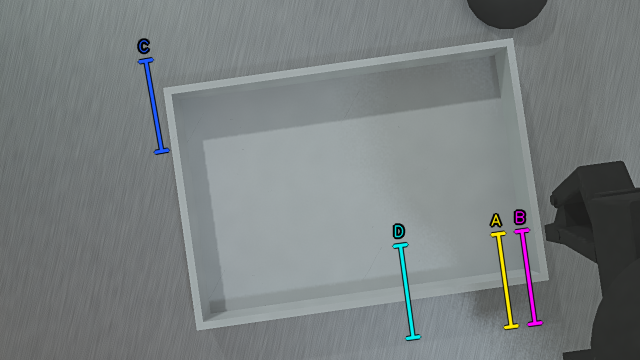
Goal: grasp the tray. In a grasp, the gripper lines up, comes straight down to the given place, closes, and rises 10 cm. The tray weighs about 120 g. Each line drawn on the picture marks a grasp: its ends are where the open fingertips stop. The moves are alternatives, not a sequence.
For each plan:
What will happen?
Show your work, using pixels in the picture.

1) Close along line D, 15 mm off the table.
Open fingertips: (400, 245) and (413, 337)
Way in: clear.
The fingers overlap it by 10 mm from their tips.
Width at the pads: 3 mm
Once gripped, the pads press on it head-on.
Weight: about 120 g
Center of mass: (353, 184), 67 mm horizontally from the middle of where it's gripped
The pads can hold that.
Answer: It's held firmly, and lifts cleanly.

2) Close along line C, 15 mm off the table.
Open fingertips: (145, 60) and (161, 151)
Way in: clear.
Between the pads: nothing. They close 1 mm to the side of it.
Answer: The fingers miss it, and close on air.
